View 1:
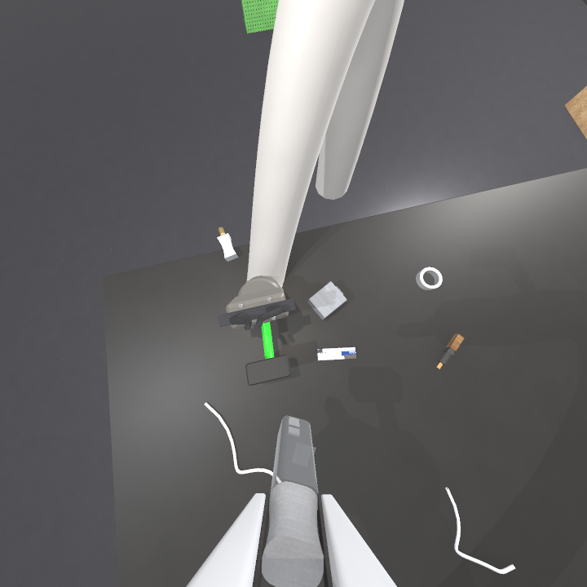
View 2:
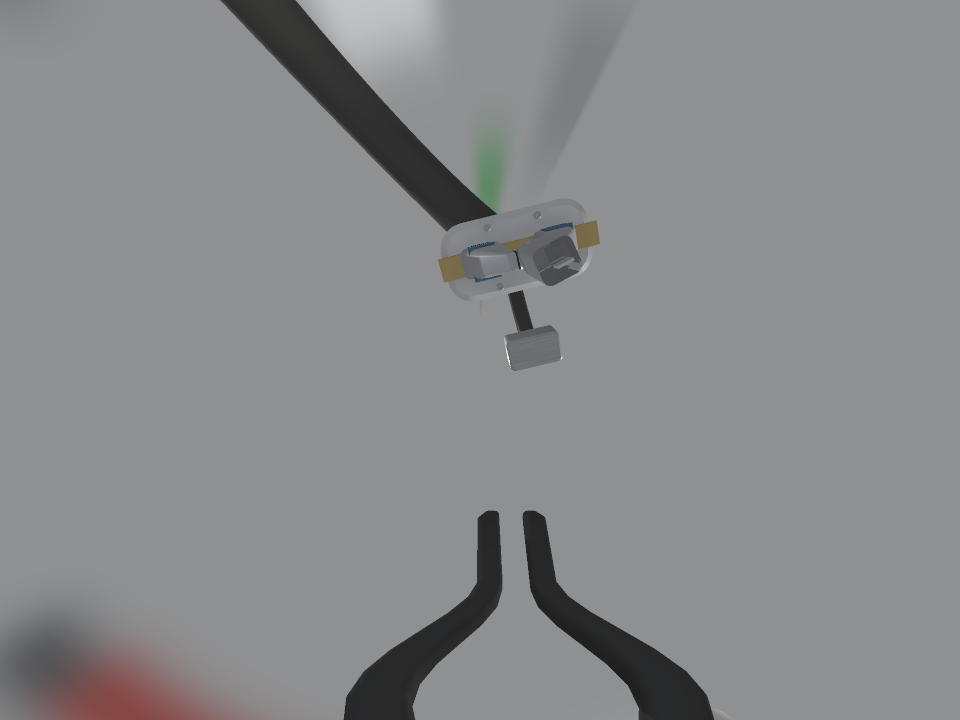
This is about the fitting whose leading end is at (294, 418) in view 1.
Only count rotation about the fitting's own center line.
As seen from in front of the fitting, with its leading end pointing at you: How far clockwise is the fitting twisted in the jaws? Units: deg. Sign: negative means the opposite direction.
-15

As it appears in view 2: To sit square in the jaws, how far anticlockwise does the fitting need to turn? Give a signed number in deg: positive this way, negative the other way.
-15

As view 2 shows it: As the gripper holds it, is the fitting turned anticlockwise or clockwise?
Anticlockwise

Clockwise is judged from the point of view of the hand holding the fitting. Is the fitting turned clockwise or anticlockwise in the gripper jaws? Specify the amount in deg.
15° clockwise
